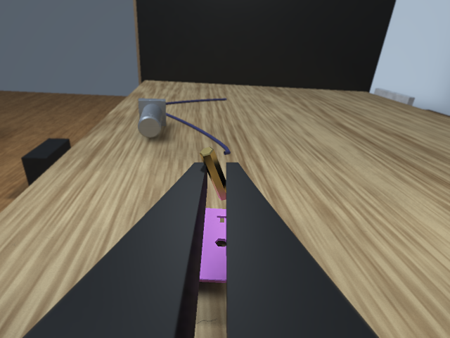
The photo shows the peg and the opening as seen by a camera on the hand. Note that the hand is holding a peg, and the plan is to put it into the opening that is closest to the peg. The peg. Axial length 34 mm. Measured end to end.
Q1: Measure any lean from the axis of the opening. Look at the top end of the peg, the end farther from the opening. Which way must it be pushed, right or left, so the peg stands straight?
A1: Right
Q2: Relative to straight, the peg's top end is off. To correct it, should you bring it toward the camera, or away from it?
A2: away
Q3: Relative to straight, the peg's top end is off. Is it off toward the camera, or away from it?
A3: toward
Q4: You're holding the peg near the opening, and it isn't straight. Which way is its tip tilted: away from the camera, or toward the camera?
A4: away
